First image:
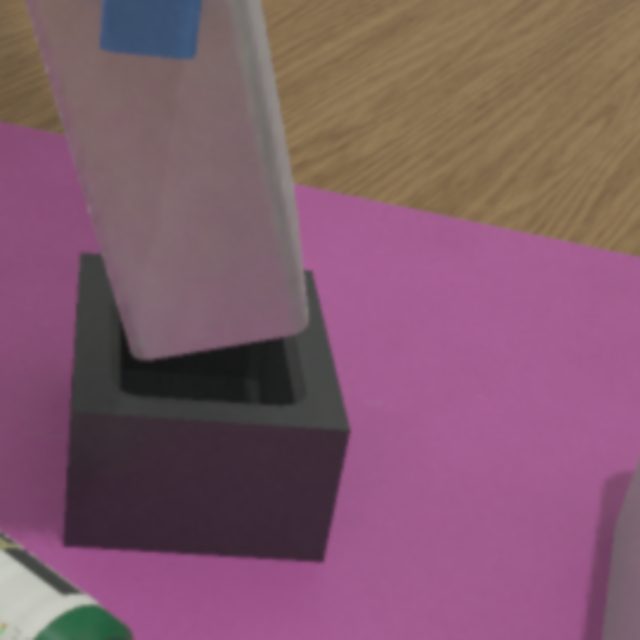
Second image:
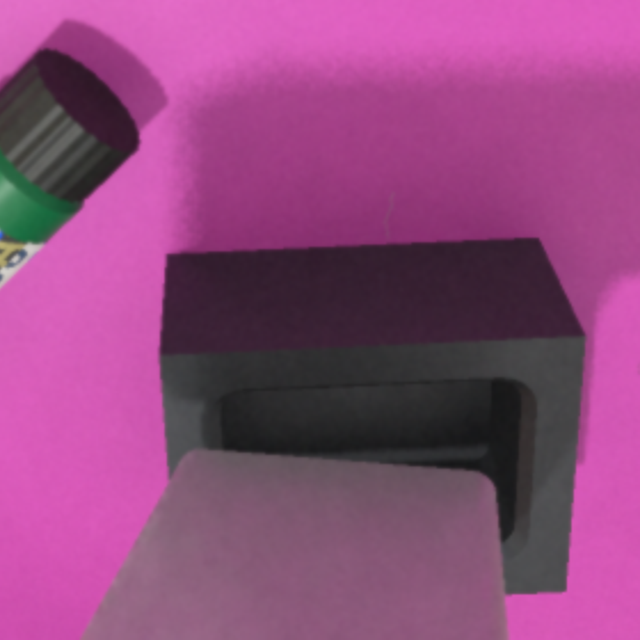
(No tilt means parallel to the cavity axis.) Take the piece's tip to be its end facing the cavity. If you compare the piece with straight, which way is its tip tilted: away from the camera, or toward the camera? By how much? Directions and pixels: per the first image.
Away from the camera, 12 degrees
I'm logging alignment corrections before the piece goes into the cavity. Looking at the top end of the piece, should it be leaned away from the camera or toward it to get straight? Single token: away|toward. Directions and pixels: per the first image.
away
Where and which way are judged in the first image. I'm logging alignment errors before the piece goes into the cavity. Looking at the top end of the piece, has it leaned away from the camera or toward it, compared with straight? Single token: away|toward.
toward
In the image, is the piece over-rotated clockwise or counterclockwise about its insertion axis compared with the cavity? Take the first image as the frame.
clockwise
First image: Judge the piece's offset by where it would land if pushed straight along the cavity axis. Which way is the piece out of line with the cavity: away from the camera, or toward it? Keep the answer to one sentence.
It is out of line toward the camera.
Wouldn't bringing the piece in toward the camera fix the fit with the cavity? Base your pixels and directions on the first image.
No
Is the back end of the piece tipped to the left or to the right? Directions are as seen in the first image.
left
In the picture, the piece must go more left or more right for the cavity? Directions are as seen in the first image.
More left
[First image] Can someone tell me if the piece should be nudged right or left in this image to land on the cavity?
It should be nudged left.
